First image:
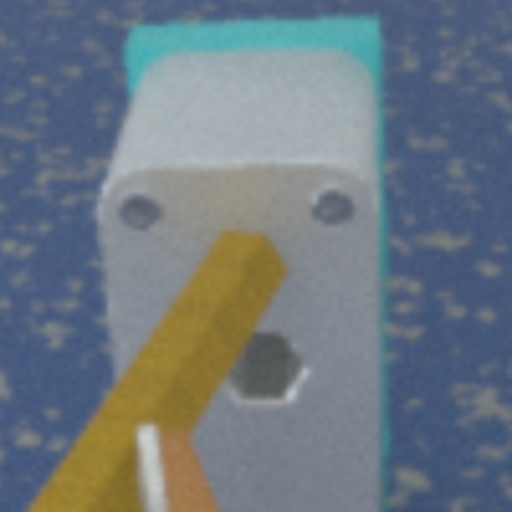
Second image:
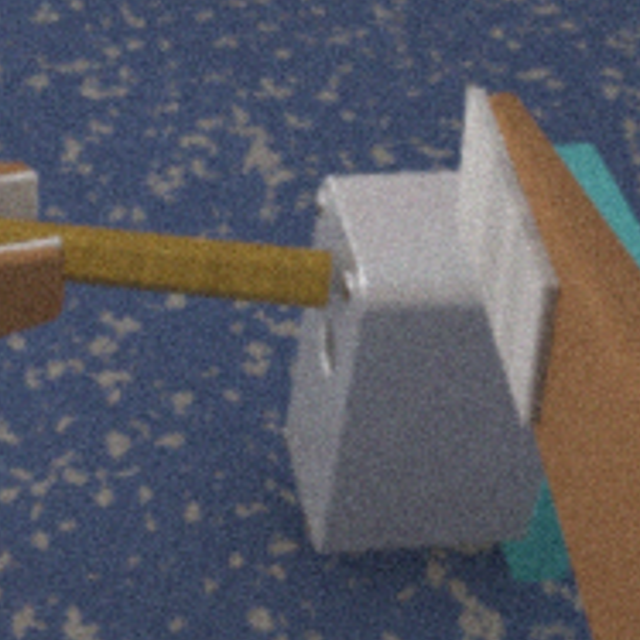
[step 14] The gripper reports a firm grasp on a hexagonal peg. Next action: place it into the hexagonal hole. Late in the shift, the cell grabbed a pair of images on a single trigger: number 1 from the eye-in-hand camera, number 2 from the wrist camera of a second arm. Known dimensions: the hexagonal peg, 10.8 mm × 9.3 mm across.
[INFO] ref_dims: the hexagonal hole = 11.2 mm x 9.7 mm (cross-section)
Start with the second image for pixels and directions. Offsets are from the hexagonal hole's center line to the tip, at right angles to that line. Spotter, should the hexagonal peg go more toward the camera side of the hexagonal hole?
No
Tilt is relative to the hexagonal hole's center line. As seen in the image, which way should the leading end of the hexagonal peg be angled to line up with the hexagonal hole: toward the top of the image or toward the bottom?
top
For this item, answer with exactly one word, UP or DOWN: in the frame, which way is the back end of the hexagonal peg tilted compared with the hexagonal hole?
UP
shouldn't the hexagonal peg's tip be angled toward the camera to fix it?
no
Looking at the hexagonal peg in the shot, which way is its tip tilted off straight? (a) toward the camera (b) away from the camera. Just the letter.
a
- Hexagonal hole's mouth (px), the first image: (261, 368)
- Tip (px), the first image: (246, 266)
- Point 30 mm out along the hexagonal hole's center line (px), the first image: (245, 503)
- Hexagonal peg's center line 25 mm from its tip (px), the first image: (181, 368)
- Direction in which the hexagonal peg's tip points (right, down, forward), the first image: [0.41, -0.56, 0.72]
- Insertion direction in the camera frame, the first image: [0.19, -0.57, 0.80]
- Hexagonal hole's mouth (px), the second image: (327, 345)
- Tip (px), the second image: (328, 280)
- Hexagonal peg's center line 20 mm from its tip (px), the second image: (217, 269)
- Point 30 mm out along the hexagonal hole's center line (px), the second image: (167, 352)
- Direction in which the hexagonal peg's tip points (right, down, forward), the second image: [0.99, 0.10, -0.10]
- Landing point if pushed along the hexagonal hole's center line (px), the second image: (336, 280)
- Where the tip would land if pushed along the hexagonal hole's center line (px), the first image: (247, 261)
